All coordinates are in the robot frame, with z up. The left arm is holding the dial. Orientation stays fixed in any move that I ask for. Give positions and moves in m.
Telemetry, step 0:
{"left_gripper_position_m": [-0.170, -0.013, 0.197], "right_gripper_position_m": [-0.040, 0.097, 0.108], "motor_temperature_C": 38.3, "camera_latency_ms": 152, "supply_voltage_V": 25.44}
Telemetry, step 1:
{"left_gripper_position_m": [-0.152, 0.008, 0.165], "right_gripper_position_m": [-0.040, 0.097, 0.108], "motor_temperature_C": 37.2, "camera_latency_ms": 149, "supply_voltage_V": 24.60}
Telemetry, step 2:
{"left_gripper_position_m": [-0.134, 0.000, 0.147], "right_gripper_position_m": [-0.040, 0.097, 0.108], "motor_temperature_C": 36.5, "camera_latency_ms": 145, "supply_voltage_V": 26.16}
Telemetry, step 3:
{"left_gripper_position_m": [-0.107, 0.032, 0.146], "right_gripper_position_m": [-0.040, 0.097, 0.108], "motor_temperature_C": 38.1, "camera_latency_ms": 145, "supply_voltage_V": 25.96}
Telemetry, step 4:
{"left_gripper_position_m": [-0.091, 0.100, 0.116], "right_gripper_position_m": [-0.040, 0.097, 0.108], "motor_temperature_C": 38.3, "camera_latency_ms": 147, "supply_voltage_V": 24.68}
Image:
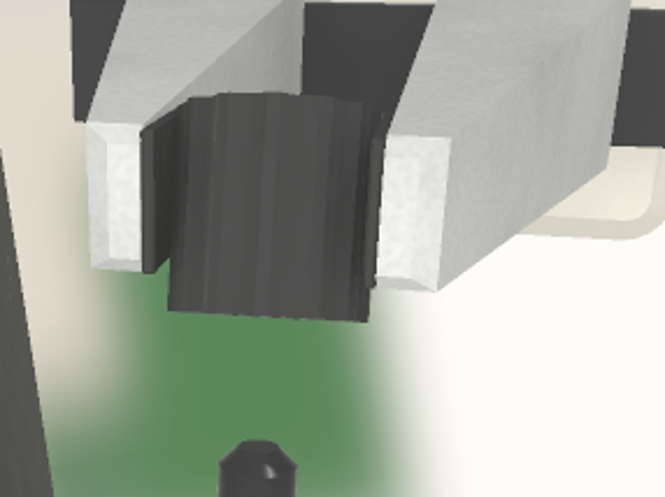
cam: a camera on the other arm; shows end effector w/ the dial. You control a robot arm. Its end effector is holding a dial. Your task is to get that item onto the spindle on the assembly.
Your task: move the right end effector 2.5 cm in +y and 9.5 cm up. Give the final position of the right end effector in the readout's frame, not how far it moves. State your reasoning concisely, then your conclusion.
Now at [-0.040, 0.097, 0.108]
Move by [0.000, 0.025, 0.095]
x: -0.040 + 0.000 = -0.040
y: 0.097 + 0.025 = 0.122
z: 0.108 + 0.095 = 0.203
=> [-0.040, 0.122, 0.203]
